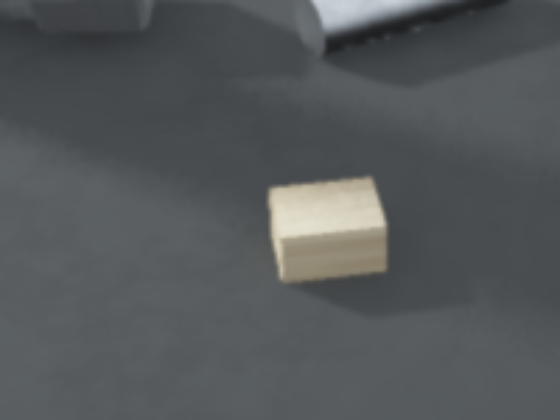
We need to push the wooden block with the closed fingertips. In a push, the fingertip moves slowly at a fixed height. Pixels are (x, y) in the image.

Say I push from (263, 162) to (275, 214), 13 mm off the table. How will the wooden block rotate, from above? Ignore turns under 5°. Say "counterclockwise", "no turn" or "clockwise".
counterclockwise
